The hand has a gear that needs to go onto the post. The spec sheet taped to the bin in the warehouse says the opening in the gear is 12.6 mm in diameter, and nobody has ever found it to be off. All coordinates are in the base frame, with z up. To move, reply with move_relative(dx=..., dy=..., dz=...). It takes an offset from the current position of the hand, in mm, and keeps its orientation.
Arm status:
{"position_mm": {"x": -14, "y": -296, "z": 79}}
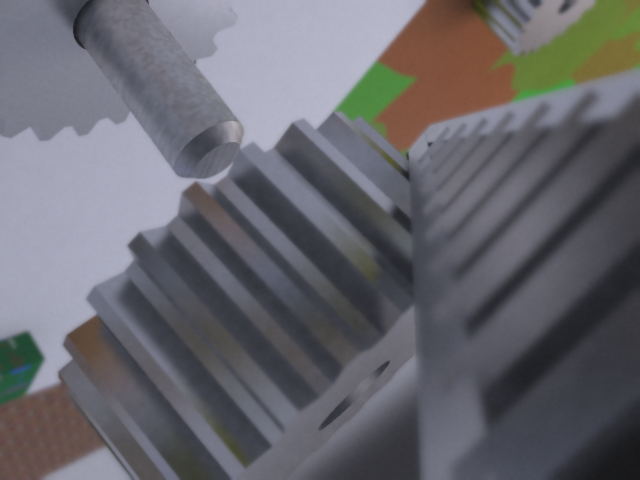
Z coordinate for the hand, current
79
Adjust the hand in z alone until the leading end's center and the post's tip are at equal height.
move_relative(dx=0, dy=0, dz=-14)
